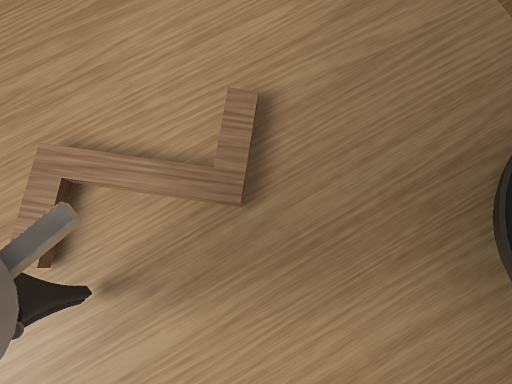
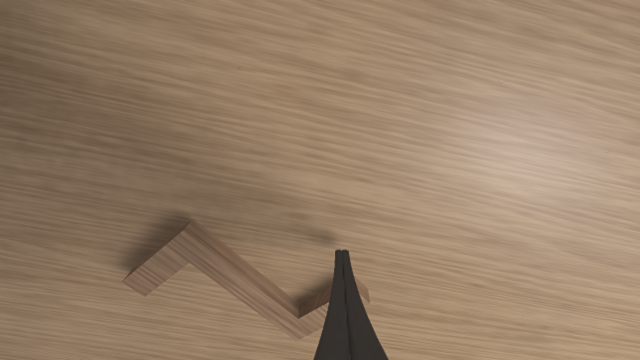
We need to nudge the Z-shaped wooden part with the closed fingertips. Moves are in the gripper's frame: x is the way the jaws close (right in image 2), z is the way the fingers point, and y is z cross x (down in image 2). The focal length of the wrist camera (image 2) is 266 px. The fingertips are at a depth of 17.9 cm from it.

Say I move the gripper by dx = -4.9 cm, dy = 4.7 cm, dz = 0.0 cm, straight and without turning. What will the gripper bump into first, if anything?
The Z-shaped wooden part

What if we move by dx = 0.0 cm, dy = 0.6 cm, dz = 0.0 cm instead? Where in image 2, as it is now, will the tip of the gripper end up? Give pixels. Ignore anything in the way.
[341, 260]

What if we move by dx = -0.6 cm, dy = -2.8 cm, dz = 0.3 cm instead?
[333, 215]
